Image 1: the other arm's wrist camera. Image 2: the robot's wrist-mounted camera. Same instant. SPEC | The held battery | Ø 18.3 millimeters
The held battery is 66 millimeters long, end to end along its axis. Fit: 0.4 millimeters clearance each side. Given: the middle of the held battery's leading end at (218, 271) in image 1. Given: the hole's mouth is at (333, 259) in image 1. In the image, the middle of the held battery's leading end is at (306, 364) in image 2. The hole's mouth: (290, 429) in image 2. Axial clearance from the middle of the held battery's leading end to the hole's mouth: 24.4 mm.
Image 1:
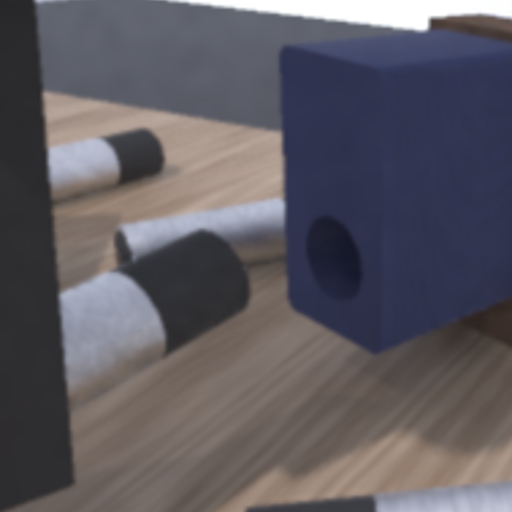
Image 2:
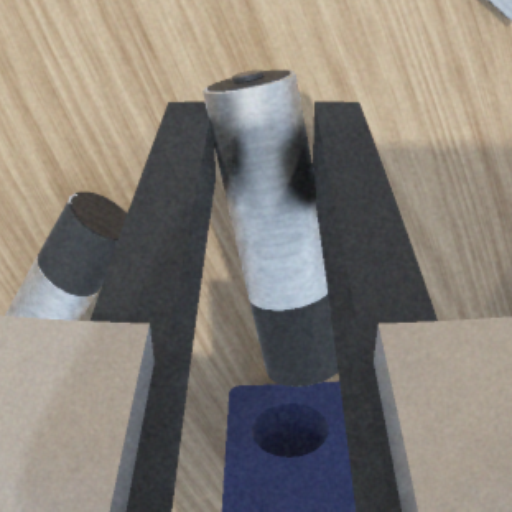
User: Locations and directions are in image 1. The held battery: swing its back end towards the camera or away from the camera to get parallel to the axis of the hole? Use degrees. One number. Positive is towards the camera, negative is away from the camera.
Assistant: -4
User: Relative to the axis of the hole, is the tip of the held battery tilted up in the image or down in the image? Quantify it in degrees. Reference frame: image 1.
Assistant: Up, 10 degrees
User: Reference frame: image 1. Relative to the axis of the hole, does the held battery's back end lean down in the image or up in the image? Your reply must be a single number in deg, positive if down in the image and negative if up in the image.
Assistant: 10
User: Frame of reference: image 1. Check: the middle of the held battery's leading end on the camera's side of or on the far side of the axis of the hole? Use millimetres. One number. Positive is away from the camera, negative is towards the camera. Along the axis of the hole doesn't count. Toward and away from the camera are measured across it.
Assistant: 2.3
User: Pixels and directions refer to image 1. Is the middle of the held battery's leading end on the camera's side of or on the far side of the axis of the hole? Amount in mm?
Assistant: Far side, 2.3 mm
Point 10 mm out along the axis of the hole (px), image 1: (293, 272)
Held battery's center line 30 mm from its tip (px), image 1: (78, 346)
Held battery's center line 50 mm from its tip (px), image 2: (263, 153)
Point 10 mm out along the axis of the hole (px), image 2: (289, 401)
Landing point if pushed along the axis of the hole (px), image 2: (307, 437)
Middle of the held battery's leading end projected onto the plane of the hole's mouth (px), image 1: (321, 241)
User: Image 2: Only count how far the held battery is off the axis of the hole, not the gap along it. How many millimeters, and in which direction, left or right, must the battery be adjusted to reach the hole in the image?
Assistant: 4.1 mm, left
